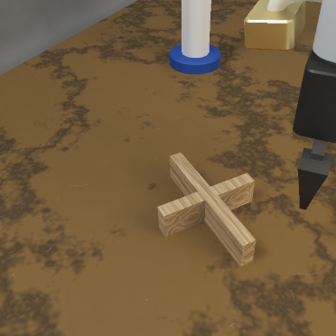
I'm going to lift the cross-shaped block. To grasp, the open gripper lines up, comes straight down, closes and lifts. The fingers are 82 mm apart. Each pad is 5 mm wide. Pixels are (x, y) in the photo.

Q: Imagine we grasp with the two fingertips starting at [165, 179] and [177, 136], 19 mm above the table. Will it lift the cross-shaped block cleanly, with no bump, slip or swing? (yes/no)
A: no
